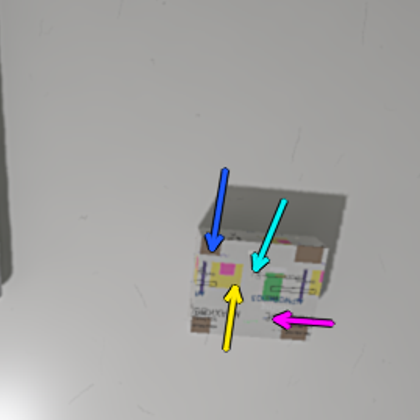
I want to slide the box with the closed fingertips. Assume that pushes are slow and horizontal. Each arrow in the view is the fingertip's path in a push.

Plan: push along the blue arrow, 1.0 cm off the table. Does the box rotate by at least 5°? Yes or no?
Yes
